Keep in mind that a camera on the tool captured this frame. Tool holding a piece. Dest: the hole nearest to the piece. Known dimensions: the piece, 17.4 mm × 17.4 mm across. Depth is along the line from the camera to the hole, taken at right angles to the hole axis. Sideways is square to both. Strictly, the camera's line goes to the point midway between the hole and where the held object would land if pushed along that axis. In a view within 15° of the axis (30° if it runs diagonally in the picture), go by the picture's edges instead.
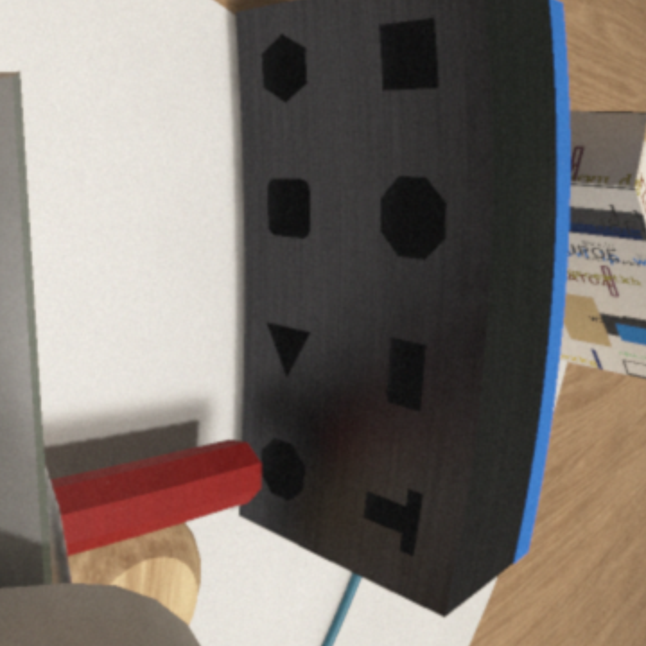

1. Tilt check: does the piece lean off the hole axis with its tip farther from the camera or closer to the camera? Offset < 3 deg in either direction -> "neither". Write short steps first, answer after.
If it were straight, the piece would be seen about 50° from end-on
It's seen about 46° from end-on
Its back end leans 50 - 46 = 4° closer to the camera, so its tip points farther from the camera
Final answer: Farther

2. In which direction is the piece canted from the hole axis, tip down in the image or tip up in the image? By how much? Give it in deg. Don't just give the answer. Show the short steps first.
Tip at [240, 470]
50 mm back along its center line: [94, 509]
If it were straight, that would be at [90, 520]
The difference has a component of 9.4 px up in the image
At about 4.04 px/mm, that's 9.4 / 4.04 = 2.3 mm
Its back end leans asin(2.3 / 50) = 3° that way, so its tip points down in the image
Final answer: 3 deg down

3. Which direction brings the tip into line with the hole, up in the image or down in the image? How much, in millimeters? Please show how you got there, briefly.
Tip at [240, 470], hole at [282, 469]
Gap along the axis ≈ 15.0 mm
Pushed straight in, it lands at [277, 456]
Its miss has a component of 13.6 px up in the image
Scale that way ≈ 3.38 px/mm
Offset = 13.6 / 3.38 = 4.0 mm
Final answer: 4.0 mm down
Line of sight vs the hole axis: 48 deg
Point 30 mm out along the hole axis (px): [204, 498]
